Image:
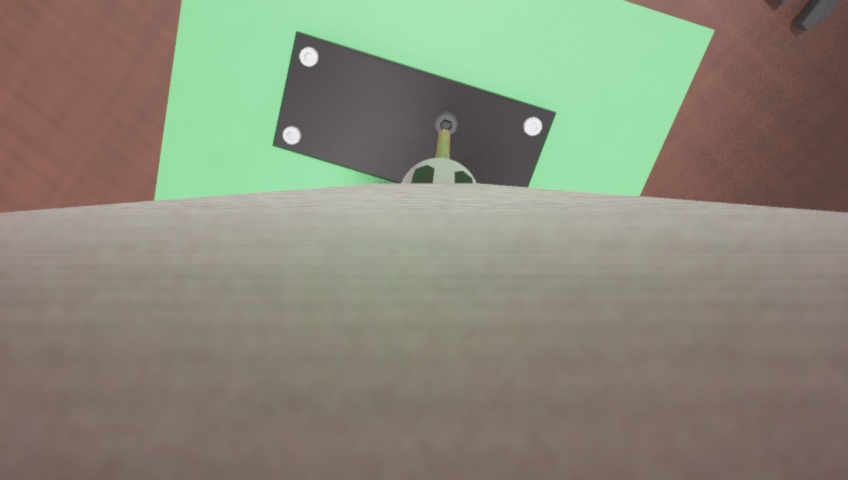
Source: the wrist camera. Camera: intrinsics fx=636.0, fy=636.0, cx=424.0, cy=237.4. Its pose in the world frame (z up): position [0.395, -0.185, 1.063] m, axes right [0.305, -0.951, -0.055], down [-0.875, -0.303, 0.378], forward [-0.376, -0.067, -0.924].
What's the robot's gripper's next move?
It's lined up and straight, so guide it straight in.
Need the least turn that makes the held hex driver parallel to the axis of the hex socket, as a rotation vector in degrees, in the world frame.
[0, 0, 0]
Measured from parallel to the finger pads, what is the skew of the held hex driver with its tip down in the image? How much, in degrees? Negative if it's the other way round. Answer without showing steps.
0.8
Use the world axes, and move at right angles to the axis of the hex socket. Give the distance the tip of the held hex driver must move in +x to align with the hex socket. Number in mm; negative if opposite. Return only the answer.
0
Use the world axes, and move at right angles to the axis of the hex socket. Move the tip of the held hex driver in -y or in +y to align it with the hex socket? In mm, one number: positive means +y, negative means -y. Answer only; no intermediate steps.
0
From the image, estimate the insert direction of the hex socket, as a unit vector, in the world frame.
[0.00, 0.00, -1.00]
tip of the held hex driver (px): [444, 134]
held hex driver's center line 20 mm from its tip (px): [442, 153]
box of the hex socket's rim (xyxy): [440, 119, 452, 131]
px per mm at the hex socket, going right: 3.5
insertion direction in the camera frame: [0.05, -0.38, 0.92]
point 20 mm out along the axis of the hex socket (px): [444, 142]
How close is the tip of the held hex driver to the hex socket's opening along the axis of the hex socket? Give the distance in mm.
Unclear when looking along the axis: about 7 to 27 mm. A look from the side would settle it.
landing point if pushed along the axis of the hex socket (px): [445, 125]
